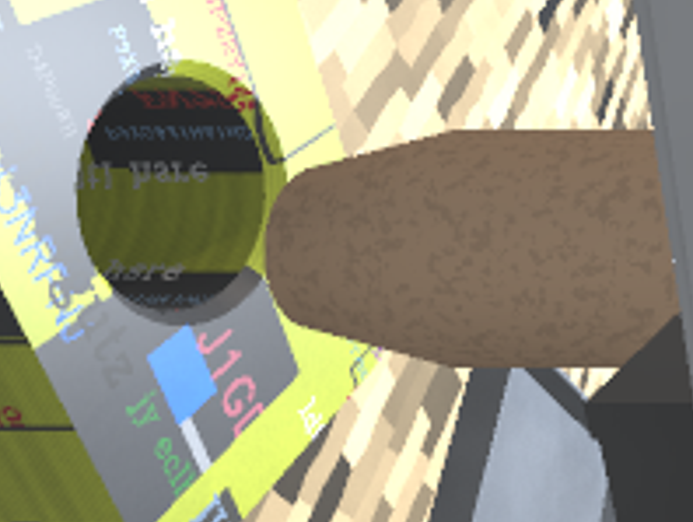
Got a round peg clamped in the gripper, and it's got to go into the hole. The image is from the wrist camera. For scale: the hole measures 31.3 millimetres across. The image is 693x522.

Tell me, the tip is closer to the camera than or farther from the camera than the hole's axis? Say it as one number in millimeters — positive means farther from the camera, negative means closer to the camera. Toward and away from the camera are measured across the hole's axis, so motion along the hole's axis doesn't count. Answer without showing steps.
-1.2

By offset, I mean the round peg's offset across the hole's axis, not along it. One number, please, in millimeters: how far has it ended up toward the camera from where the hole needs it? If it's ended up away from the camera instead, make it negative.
+1.2 mm

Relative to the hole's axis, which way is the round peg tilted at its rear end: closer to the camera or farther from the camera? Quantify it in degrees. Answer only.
0 degrees
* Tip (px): (321, 247)
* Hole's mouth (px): (196, 192)
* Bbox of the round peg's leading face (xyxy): [263, 166, 370, 328]
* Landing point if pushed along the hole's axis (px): (188, 246)
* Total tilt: 0 degrees
